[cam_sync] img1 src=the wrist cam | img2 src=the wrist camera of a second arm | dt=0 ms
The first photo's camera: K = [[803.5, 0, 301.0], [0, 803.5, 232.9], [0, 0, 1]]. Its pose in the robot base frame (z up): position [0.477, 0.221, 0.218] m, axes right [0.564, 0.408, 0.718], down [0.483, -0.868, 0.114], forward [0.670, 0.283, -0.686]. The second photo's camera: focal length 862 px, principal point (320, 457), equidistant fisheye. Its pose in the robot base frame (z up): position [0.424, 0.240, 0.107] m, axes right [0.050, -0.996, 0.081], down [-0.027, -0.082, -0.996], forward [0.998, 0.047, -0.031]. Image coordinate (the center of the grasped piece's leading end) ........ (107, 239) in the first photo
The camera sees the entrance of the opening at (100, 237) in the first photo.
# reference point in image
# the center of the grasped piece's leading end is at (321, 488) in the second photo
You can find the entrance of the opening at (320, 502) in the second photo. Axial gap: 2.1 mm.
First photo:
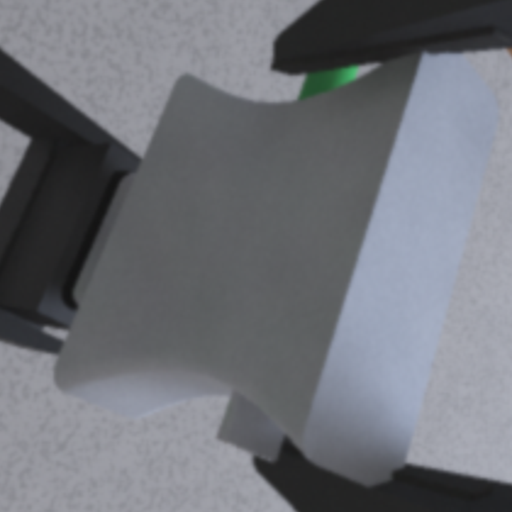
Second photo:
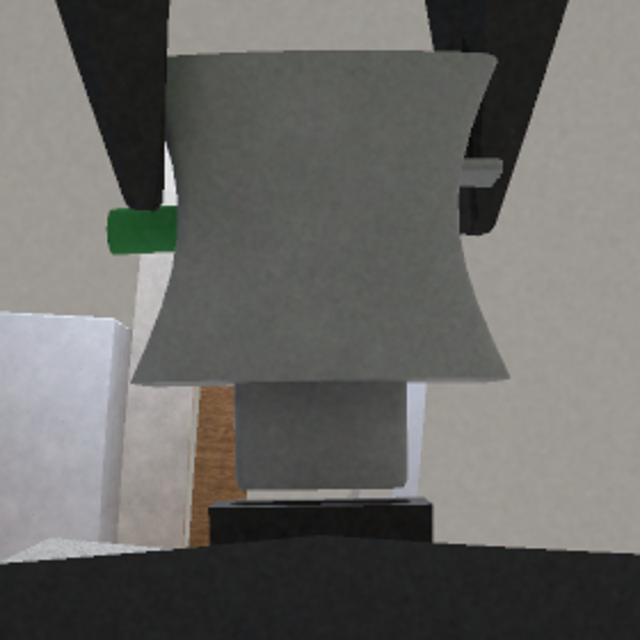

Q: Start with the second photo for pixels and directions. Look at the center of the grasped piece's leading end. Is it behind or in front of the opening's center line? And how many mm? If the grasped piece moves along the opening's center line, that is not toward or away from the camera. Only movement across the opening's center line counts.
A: behind, 0.1 mm

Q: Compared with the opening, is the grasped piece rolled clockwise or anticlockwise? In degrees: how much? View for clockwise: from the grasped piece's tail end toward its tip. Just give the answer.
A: 0.0°

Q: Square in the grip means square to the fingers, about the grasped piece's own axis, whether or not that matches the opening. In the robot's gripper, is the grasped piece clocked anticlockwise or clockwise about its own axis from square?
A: clockwise
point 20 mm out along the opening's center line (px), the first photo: (172, 240)
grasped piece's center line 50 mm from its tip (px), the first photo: (327, 249)
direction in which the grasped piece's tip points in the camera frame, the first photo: [-0.74, -0.02, 0.67]
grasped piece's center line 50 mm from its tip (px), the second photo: (317, 157)
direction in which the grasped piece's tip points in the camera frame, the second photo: [0.01, 1.00, 0.05]
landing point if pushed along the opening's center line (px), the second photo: (322, 502)
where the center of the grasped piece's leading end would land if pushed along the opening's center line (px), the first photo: (100, 239)
